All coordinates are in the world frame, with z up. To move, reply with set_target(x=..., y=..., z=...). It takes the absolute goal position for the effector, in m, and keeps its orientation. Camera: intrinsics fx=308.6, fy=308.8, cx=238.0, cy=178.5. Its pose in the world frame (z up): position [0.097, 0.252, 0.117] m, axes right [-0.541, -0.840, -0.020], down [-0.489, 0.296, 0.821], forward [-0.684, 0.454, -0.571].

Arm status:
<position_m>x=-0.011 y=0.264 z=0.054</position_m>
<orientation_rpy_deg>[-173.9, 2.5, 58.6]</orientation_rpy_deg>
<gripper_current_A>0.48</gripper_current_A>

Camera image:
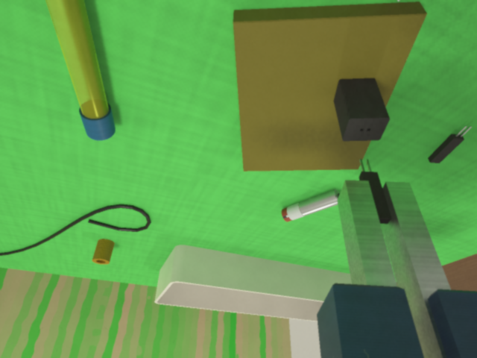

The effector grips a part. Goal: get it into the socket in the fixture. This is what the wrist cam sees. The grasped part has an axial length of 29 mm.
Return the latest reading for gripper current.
0.48 A
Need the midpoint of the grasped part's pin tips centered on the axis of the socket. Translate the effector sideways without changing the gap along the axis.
set_target(x=-0.001, y=0.260, z=0.054)
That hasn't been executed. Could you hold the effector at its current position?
set_target(x=-0.011, y=0.264, z=0.054)
